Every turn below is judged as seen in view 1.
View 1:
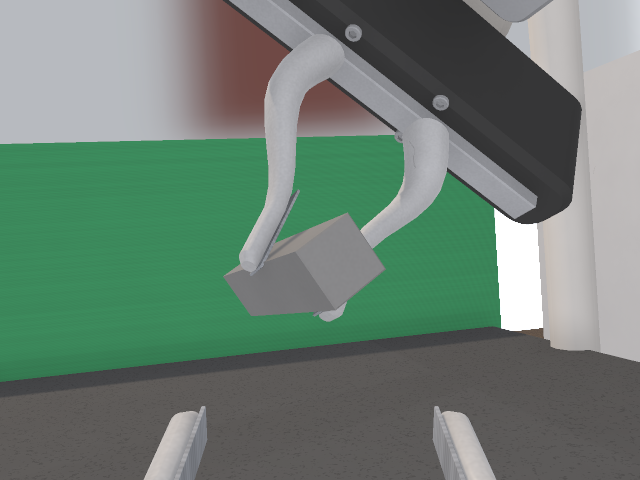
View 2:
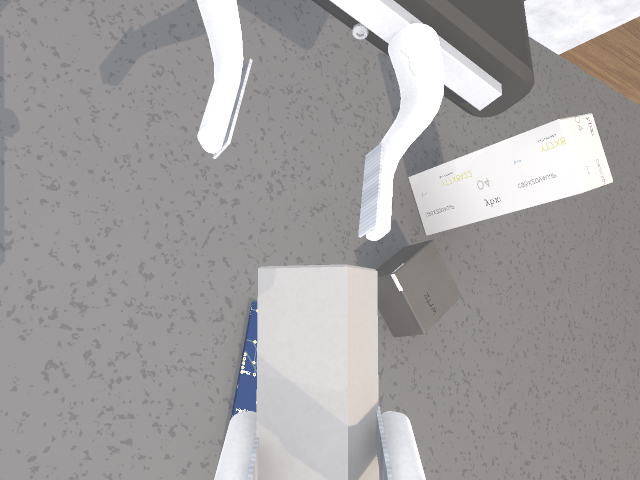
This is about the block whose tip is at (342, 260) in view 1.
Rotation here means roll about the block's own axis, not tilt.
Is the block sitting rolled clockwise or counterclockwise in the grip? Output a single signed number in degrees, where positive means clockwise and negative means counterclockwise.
22.6
